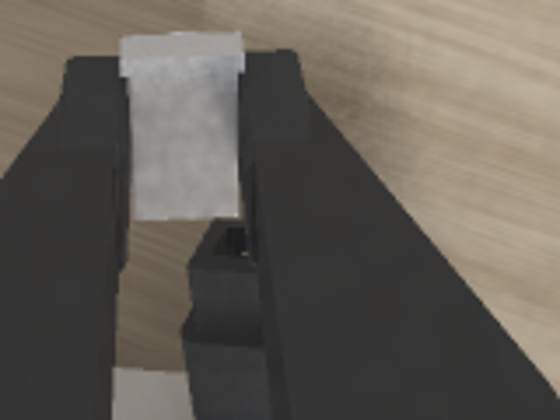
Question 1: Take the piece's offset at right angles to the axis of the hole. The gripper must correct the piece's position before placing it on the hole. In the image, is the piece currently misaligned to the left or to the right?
To the left
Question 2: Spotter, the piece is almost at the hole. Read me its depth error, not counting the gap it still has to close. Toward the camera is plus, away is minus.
+8.4 mm
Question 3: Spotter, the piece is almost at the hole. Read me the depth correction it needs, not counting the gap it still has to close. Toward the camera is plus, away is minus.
-8.4 mm
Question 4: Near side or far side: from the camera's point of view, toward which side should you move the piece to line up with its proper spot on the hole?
Far side
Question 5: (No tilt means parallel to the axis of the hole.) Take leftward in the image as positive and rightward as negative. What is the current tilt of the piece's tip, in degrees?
7°
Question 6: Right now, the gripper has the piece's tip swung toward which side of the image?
Left
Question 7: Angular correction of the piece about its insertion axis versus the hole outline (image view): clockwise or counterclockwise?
clockwise
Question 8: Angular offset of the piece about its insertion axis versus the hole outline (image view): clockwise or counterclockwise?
counterclockwise
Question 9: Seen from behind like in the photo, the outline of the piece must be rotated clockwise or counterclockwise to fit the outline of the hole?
clockwise
